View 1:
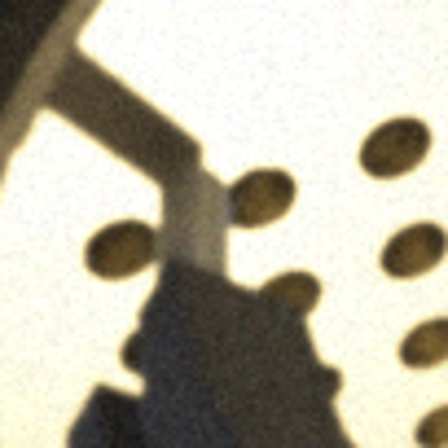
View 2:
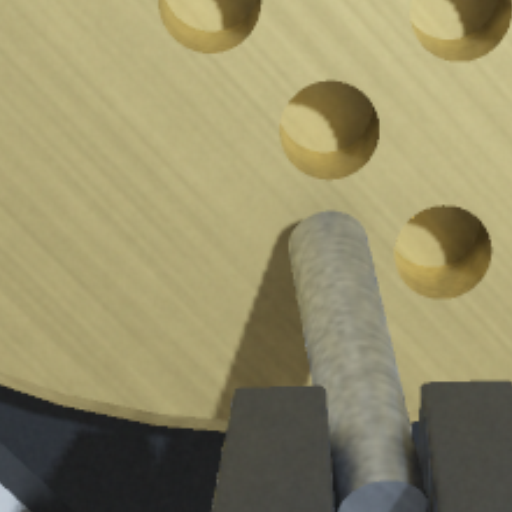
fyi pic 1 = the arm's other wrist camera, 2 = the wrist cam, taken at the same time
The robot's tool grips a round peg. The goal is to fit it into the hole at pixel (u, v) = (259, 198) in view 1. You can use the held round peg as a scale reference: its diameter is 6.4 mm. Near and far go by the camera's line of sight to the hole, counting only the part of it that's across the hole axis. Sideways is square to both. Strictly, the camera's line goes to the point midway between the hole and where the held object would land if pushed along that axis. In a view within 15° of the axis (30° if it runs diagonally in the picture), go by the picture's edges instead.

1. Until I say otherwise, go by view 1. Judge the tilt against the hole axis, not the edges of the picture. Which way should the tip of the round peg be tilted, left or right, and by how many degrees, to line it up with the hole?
Left, 14 degrees
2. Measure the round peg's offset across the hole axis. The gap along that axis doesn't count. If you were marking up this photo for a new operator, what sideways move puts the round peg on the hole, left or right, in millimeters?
Right, 5.3 mm
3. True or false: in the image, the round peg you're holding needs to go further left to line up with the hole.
False
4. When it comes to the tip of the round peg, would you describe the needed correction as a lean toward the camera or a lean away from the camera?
Toward
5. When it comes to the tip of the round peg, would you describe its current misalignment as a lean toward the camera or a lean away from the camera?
Away
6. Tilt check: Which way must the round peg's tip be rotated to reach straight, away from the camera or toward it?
The tip must be rotated 11° toward the camera.
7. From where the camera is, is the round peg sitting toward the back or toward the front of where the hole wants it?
front
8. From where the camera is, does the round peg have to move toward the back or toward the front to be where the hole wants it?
back
